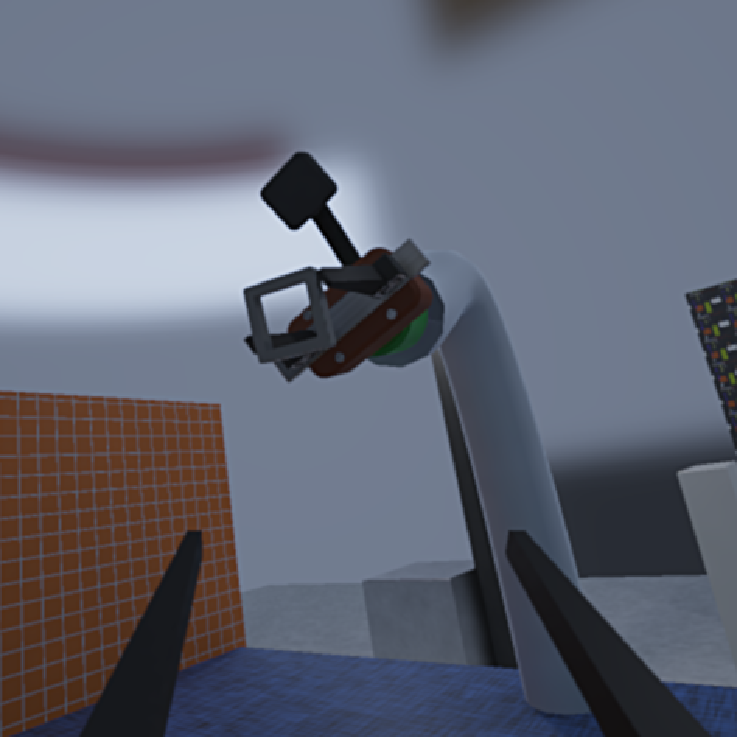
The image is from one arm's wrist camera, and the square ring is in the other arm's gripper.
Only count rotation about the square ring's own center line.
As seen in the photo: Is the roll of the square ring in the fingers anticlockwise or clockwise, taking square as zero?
clockwise
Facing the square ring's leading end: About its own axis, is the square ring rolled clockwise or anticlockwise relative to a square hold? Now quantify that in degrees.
24.7° clockwise
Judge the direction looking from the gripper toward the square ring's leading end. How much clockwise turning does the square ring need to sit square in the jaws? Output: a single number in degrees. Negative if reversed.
24.7
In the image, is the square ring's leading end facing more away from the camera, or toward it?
toward
